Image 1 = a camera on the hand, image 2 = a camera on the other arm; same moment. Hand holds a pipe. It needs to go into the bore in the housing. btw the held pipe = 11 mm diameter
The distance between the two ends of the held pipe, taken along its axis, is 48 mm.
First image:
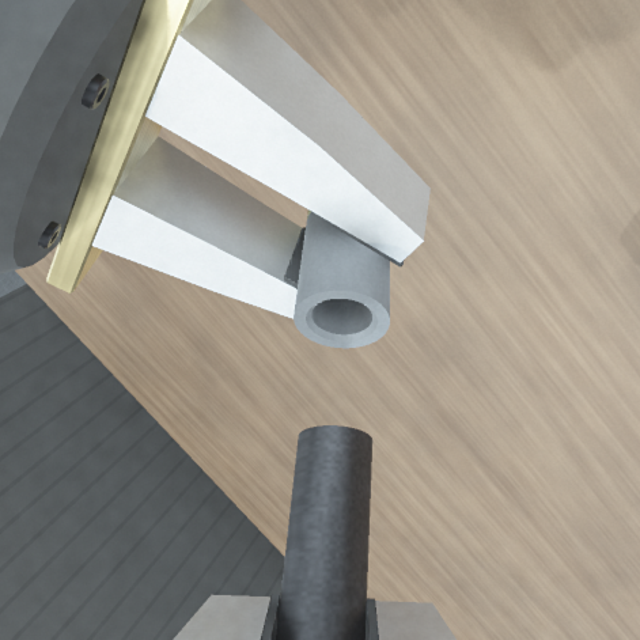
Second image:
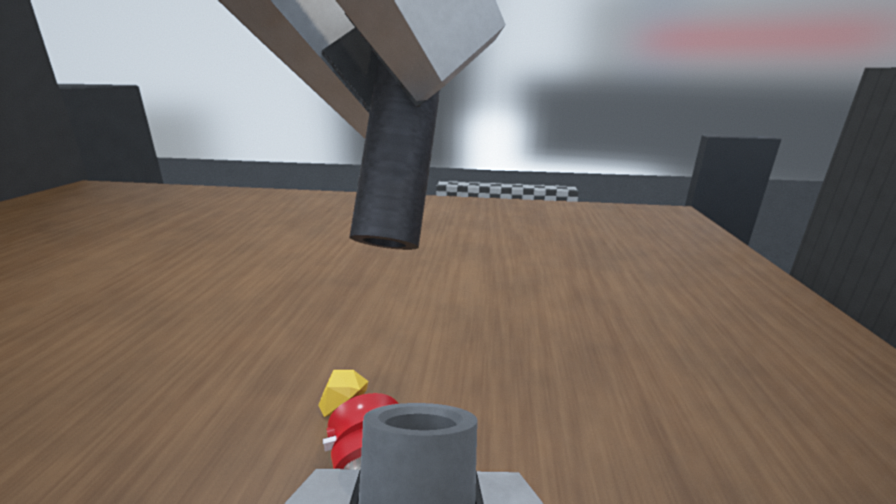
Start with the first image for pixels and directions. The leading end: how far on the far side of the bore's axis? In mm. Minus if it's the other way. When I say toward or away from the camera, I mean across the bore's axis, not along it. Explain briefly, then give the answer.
The first image: leading end at (335, 439), bore at (341, 321)
The second image: leading end at (384, 242), bore at (420, 417)
Let g be the gap along the axis, d the offset away from the first image's camera, and s the offset to the right in the first image
s ≈ 0.3 mm
In the first image it looks 17.4 mm out along the axis: 0.8 g + 0.6 d = 17.4
In the second image it looks -6.9 mm across the axis (right is positive): 0.88 d - 0.48 s = -6.9
Solving: g = 27.5 mm, d = -7.7 mm
Final answer: -7.7

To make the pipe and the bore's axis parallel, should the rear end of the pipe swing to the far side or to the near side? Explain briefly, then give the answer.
If it were straight, the pipe would be seen about 65° from end-on
It's seen about 71° from end-on
Its rear end leans 71 - 65 = 6° to the far side, so its leading end points to the near side
Final answer: near side

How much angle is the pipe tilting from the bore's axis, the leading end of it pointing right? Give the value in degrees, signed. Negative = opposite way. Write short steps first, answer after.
Leading end at (335, 439)
20 mm back along its center line: (324, 589)
If it were straight, that would be at (325, 586)
The difference has a component of 0.8 px left
At about 7.88 px/mm, that's 0.8 / 7.88 = 0.1 mm
Its rear end leans asin(0.1 / 20) = 0° that way
Final answer: 0
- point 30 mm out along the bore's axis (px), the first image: (330, 476)
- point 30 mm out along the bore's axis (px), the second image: (428, 231)
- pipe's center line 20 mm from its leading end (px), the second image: (402, 124)
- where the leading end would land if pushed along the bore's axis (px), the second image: (374, 422)
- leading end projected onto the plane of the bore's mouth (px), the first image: (345, 295)

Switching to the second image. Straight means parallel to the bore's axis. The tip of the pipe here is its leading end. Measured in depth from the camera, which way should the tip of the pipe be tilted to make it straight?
Away from the camera
